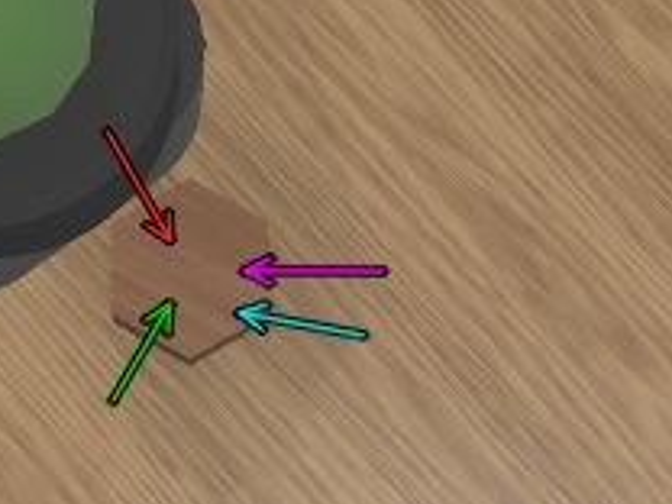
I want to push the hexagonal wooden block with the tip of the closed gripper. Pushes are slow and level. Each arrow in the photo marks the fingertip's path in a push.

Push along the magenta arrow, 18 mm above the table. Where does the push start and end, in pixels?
From [383, 271] to [245, 270]

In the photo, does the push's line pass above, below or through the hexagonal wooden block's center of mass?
Through it

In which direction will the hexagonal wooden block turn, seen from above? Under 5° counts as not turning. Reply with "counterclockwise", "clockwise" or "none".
none
